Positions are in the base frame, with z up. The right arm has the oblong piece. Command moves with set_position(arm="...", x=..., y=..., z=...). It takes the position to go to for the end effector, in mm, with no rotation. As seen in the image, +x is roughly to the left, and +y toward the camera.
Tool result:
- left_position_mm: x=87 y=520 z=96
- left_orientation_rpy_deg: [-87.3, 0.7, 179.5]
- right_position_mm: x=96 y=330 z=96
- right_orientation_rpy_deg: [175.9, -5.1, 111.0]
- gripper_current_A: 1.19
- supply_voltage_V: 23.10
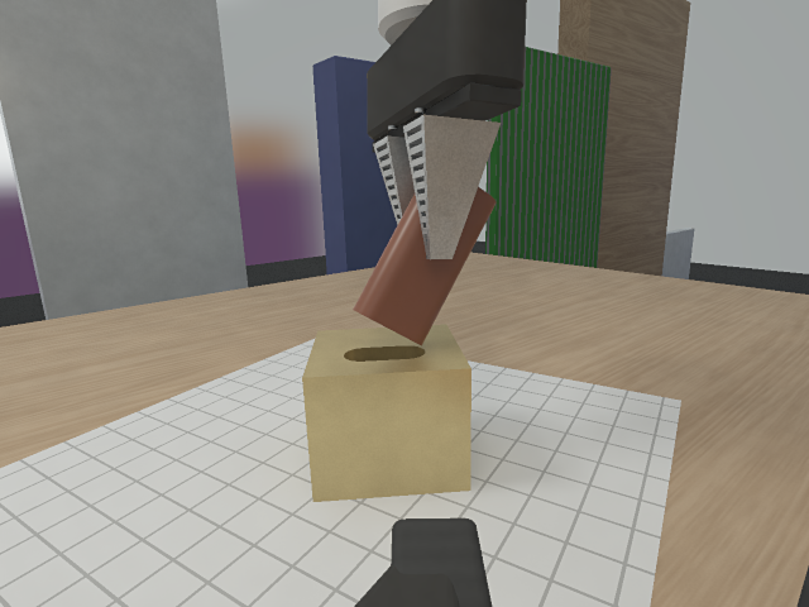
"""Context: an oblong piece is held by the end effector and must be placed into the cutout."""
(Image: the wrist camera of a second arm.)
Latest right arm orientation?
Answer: [175.9, -5.1, 111.0]
